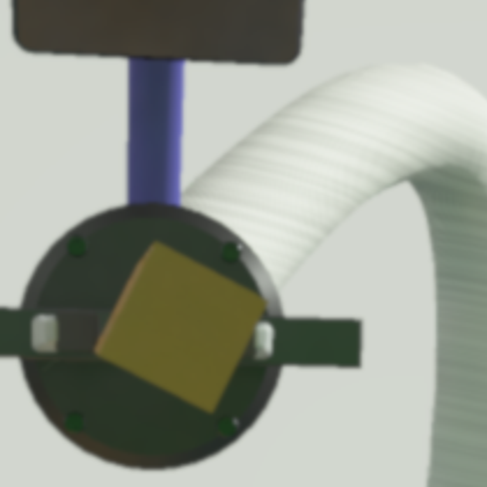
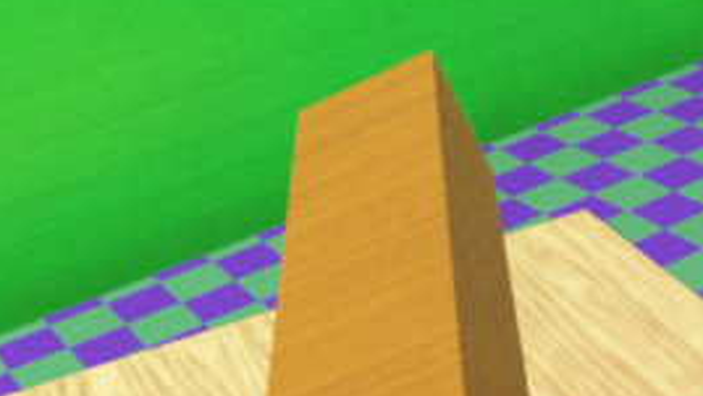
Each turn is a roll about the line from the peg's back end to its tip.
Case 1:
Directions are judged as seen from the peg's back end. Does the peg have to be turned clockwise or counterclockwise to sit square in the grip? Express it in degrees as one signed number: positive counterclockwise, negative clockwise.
-25.7

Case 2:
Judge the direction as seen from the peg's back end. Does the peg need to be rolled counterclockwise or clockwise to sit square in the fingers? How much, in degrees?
25.7 degrees clockwise

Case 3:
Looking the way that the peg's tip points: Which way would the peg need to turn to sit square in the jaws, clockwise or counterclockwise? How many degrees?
25.7 degrees clockwise
